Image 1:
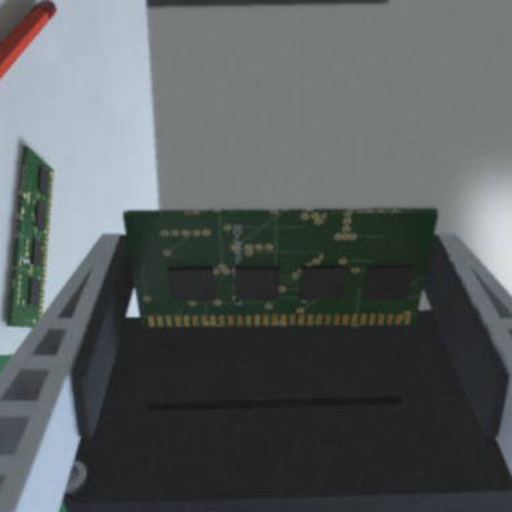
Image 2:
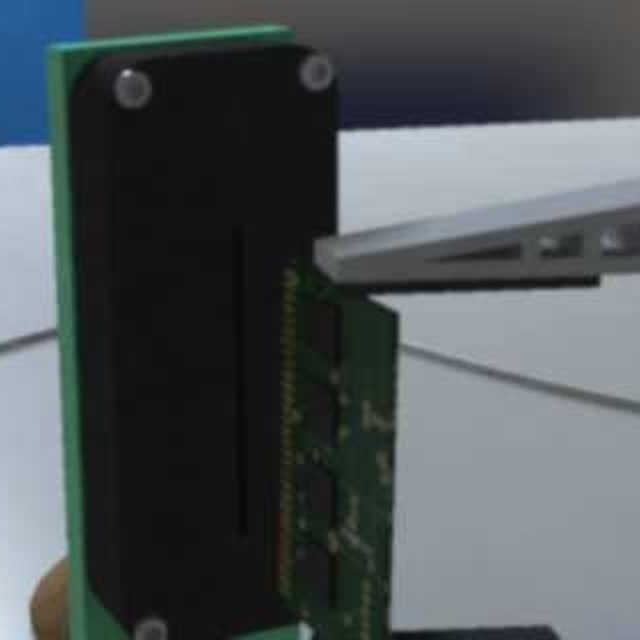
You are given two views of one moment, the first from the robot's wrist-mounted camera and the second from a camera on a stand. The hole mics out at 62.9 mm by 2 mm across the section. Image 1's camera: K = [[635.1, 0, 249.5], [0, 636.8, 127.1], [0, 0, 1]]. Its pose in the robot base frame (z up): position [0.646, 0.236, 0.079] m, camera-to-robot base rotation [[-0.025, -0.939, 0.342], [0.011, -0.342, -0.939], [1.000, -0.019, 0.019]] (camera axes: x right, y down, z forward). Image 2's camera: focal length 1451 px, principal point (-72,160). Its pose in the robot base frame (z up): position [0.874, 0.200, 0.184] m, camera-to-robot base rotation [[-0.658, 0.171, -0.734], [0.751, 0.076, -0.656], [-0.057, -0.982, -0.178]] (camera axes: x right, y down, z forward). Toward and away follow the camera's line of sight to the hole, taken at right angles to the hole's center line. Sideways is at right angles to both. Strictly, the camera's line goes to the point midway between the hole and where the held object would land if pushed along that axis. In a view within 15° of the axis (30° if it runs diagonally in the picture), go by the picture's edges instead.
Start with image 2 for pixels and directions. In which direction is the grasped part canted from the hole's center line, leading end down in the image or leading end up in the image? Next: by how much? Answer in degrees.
up, 2 degrees
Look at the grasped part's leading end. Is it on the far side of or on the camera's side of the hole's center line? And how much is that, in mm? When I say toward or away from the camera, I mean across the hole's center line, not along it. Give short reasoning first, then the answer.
Image 2: leading end at (285,432), hole at (240,385)
Image 1: leading end at (277,323), hole at (276,403)
Let g be the gap along the axis, d the offset away from image 2's camera, and s the offset downward in image 2
s ≈ 2.8 mm
In image 2 it looks 10.8 mm out along the axis: 0.55 g + 0.83 d - 0.01 s = 10.8
In image 1 it looks 16.8 mm out along the axis: 0.49 g - 0.74 d + 0.46 s = 16.8
Solving: g = 25.7 mm, d = -4.0 mm
Answer: camera's side, 4.0 mm
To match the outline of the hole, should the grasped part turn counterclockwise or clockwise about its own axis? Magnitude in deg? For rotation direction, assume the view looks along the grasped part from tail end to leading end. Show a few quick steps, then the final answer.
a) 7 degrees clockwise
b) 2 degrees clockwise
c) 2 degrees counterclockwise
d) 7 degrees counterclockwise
Across its leading end, its midline runs from (283,592) to (288,265)
Matched to the hole, that would run from (287,591) to (283,266)
So it's rolled about 2° clockwise
Answer: c
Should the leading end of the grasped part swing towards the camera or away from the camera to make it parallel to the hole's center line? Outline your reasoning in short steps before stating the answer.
If it were straight, the grasped part would be seen about 36° from end-on
It's seen about 34° from end-on
Its tail end leans 36 - 34 = 2° towards the camera, so its leading end points away from the camera
Answer: towards
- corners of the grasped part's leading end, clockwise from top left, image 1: (146,321), (409,319), (410,325), (145,327)
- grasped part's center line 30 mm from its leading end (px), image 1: (279,227)
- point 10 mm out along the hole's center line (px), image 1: (277,381)
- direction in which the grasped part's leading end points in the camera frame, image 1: [0.01, 0.82, 0.57]
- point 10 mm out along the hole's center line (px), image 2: (266,401)
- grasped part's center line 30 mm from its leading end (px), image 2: (375,499)
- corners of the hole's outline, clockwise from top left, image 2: (232,230), (242,229), (247,533), (238,535)
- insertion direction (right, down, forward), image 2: [-0.28, -0.16, 0.95]
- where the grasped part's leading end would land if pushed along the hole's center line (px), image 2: (217,388)
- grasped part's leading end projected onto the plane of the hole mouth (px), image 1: (275,385)
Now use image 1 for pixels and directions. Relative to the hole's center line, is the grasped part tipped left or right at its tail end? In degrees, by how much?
left, 1 degree
